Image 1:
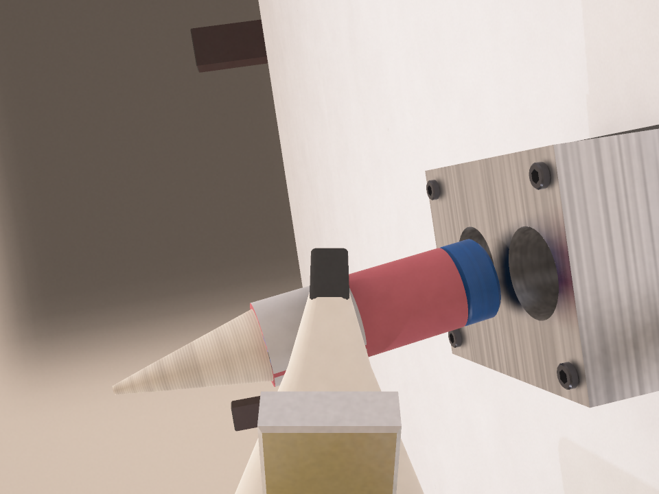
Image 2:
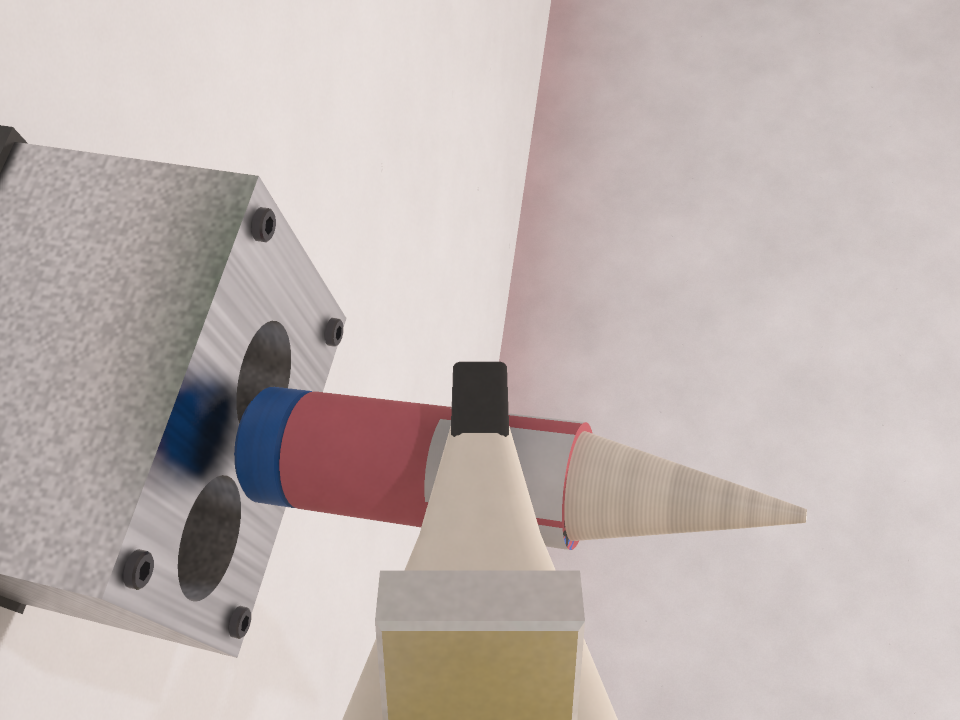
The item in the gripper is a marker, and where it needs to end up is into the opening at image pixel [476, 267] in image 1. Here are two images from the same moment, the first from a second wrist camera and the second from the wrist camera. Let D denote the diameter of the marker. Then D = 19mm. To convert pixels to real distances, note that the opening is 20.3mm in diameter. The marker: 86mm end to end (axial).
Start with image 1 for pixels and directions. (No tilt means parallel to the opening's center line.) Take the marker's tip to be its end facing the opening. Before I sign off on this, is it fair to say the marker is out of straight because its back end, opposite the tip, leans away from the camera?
Yes

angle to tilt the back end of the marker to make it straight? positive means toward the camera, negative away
+3°

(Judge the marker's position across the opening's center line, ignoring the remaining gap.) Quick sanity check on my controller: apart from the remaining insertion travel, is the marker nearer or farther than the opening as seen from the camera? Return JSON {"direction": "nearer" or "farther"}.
{"direction": "nearer"}

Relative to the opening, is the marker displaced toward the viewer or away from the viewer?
Toward the viewer

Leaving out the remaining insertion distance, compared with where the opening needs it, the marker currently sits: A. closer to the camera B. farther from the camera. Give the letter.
A

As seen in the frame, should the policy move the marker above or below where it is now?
Above

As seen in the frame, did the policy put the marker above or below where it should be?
Below

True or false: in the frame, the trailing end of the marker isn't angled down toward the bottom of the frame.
False

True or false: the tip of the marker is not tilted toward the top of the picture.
False

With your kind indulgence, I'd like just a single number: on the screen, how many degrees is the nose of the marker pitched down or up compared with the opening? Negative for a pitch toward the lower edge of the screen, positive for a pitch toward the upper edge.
+6°
